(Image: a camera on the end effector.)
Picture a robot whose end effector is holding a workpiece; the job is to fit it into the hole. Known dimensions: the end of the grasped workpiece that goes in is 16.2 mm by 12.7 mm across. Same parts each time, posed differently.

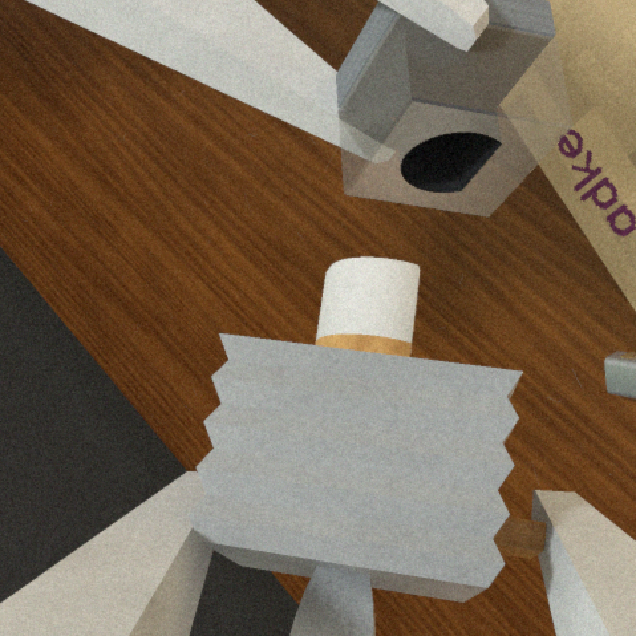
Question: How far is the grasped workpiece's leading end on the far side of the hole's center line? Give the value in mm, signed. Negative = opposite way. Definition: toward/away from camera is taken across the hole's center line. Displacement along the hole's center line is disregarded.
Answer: -13.9

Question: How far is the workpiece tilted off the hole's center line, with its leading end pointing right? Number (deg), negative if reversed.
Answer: 12

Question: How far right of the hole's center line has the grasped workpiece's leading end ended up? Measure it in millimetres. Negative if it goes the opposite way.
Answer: -11.4

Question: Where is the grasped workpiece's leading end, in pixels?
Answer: (385, 276)

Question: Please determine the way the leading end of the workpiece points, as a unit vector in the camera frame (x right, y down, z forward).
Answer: [0.17, -0.95, 0.27]

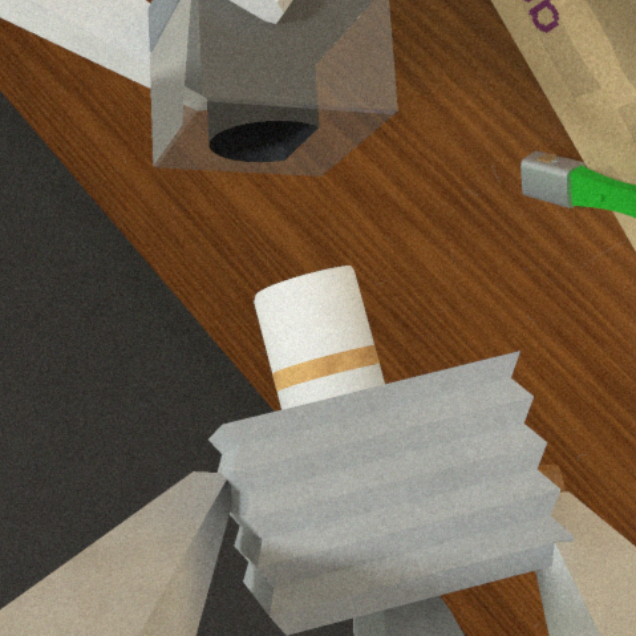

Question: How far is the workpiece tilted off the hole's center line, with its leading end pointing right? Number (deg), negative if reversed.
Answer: -11

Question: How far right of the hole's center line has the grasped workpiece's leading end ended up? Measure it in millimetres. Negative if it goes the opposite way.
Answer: 4.6

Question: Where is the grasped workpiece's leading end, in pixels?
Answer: (311, 281)

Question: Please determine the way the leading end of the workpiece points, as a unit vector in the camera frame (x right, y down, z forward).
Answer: [-0.24, -0.96, 0.15]
